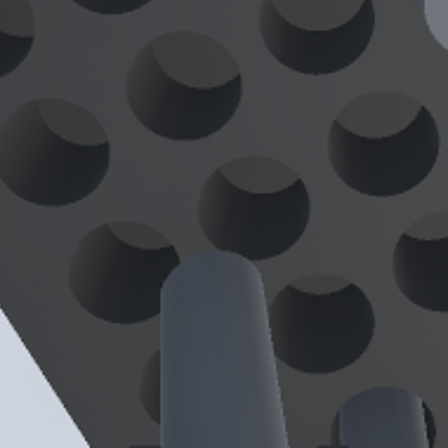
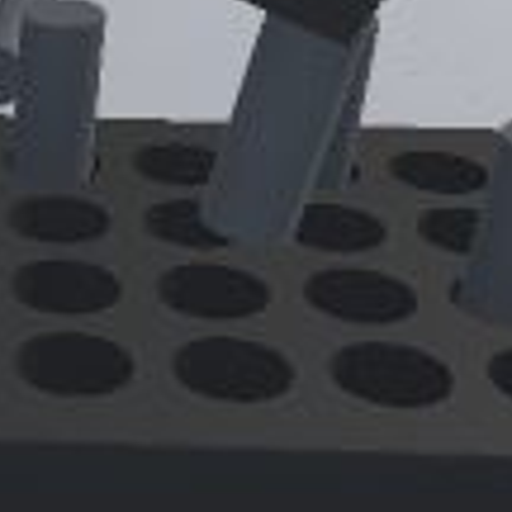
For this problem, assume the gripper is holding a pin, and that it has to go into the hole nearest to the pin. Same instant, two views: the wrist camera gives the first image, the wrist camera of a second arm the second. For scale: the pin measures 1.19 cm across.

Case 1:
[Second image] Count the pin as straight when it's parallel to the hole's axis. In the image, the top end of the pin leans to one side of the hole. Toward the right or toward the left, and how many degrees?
Toward the right, 10°
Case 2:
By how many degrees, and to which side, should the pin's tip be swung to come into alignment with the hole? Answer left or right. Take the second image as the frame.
10 degrees, right
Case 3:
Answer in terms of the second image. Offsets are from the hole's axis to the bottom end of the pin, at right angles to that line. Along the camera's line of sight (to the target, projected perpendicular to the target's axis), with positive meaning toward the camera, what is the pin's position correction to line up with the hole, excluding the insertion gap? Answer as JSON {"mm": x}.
{"mm": -5}
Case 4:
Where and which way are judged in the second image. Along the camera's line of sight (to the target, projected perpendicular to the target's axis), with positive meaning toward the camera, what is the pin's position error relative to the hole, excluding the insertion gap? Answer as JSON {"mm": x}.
{"mm": 5}
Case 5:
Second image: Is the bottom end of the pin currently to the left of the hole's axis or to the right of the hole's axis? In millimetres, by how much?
right, 3 mm
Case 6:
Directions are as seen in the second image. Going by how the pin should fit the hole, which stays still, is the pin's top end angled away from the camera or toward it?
The top end is angled 8 degrees away from the camera.
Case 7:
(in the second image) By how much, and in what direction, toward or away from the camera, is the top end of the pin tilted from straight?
8° away from the camera
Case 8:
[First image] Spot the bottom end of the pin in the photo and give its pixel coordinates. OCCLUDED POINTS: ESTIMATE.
(211, 293)
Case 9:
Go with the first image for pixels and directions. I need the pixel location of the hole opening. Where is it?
(253, 208)
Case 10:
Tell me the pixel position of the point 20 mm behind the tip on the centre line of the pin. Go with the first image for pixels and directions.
(224, 440)
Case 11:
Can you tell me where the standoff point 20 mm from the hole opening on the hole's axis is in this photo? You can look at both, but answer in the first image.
(239, 303)
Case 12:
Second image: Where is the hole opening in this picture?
(212, 290)
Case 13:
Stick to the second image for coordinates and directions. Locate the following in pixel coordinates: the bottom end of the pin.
(244, 226)
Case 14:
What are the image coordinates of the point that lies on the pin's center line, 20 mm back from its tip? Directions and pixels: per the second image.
(300, 68)
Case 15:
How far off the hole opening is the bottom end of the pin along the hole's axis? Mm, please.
12 mm
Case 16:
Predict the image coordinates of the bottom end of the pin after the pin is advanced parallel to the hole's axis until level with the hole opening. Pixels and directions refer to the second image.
(230, 312)
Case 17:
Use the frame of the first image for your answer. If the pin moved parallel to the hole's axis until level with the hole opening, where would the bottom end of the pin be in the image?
(223, 237)
